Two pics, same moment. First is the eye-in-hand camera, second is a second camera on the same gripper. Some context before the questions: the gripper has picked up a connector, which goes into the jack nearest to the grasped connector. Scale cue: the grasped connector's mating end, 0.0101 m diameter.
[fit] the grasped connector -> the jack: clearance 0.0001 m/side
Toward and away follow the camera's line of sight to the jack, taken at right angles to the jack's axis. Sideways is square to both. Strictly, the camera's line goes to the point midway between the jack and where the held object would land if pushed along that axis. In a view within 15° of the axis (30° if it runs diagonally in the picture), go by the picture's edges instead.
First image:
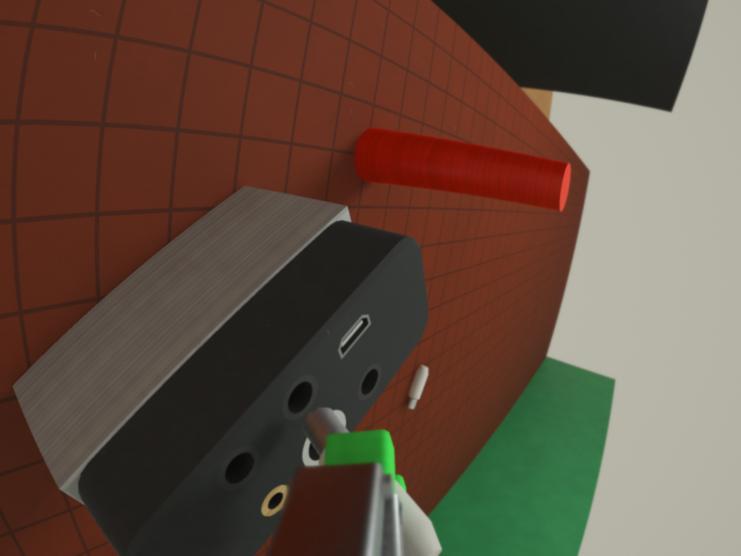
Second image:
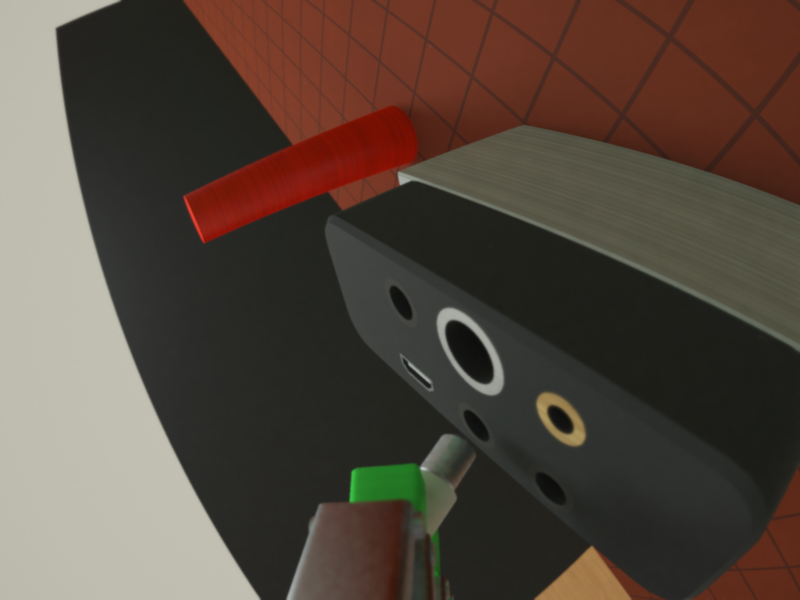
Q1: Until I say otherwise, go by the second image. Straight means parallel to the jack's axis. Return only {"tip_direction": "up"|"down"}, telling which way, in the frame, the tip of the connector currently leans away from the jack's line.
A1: {"tip_direction": "up"}
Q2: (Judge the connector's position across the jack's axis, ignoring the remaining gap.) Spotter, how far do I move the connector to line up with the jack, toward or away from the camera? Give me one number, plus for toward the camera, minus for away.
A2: -2.5 mm
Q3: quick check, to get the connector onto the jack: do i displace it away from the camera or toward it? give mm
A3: away from the camera, 2.5 mm
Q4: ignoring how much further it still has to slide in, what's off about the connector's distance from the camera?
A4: it's too close
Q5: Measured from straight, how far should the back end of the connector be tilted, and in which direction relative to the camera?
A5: 11.6°, away from the camera
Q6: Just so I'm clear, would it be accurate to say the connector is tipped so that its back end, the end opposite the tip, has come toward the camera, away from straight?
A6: Yes
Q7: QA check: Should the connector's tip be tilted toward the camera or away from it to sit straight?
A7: The tip should be tilted 11.6° toward the camera.
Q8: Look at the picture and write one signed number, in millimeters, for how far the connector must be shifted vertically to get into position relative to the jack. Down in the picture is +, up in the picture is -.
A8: -1.3 mm
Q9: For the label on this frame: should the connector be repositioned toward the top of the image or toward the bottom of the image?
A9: Top
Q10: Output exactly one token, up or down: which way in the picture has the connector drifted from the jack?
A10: down
